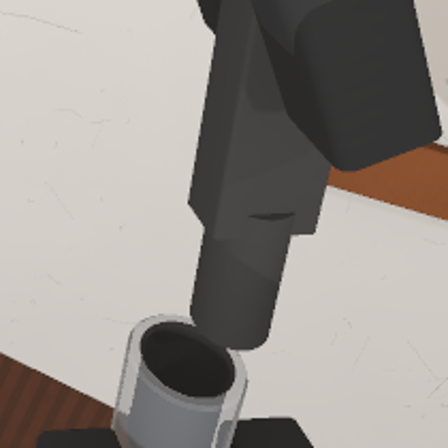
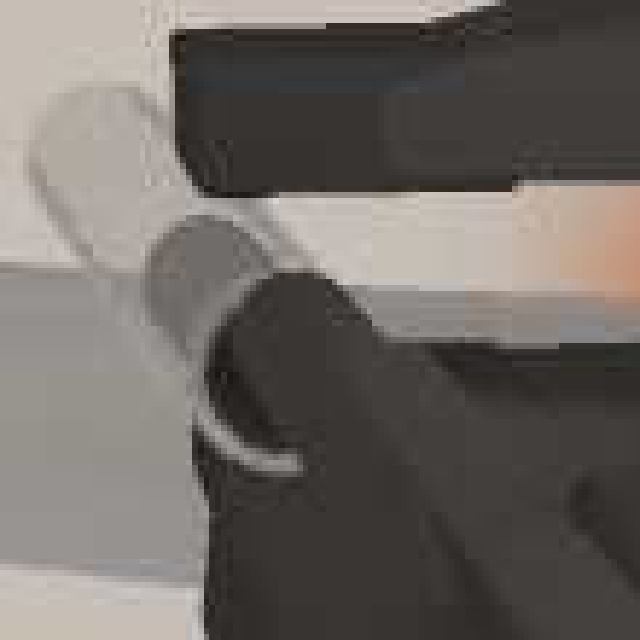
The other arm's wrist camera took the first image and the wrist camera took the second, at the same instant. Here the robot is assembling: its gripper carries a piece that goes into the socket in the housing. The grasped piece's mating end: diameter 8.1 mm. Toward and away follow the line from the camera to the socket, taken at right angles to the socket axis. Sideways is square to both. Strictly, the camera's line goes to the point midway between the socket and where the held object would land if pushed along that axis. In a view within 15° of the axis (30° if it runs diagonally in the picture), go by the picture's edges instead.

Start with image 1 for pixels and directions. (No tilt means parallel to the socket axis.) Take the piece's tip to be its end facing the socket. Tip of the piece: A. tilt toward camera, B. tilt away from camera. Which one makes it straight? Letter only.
B

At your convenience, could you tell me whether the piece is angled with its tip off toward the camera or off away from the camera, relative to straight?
Toward

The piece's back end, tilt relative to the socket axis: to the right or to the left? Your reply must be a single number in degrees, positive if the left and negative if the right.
+2

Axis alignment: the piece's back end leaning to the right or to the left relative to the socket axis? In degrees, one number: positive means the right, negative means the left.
-2

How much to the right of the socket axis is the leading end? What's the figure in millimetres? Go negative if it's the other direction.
+3

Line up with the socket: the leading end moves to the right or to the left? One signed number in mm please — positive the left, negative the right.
+3

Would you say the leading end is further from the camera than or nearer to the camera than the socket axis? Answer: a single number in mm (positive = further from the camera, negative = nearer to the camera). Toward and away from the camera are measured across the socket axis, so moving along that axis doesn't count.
+3

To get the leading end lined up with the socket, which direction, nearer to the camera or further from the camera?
nearer
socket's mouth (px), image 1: (186,358)
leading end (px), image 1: (228,323)
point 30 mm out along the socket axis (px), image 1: (236,153)
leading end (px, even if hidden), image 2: (296,335)
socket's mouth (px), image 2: (284,373)
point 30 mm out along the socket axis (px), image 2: (493,619)
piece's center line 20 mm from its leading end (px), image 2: (407,487)
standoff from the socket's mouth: 5 mm
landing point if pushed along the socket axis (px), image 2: (270,305)
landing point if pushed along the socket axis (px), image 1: (220,351)
